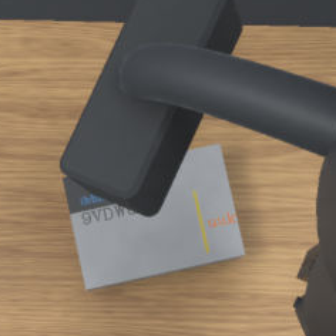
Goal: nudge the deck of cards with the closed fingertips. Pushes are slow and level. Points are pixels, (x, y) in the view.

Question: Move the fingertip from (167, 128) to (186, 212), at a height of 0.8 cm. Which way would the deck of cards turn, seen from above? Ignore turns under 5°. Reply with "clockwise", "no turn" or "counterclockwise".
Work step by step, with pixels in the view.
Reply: In the view, it goes mostly down.
The center of mass is at (153, 218).
The push's line passes right of the center of mass.
Pushing down, right of the center of mass, turns it clockwise.
Answer: clockwise
